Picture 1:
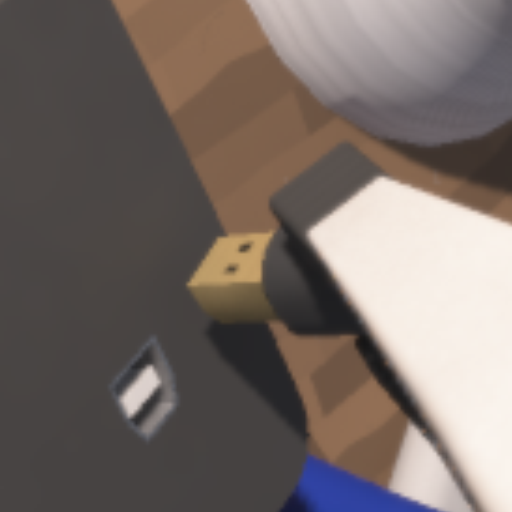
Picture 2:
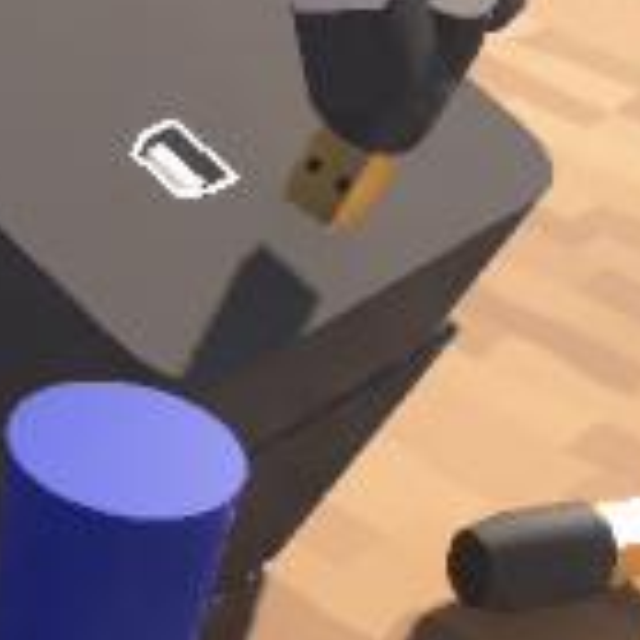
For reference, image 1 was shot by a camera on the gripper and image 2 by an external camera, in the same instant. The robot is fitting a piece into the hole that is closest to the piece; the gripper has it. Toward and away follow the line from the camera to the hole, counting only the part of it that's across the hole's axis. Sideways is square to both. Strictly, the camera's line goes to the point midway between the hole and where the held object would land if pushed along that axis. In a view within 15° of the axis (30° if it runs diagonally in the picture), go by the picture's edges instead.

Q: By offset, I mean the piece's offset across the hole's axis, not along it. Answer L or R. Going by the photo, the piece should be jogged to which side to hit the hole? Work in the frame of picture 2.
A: L
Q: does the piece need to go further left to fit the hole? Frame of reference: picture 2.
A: yes
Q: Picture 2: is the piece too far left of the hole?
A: no
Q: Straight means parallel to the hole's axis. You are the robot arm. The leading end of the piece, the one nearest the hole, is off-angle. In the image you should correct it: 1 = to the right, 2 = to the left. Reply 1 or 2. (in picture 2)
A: 2
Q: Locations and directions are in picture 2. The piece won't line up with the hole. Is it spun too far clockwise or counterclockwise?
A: It's spun 9° too far counterclockwise.
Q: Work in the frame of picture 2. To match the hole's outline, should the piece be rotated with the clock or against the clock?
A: with
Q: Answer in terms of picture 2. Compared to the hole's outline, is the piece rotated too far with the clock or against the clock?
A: against
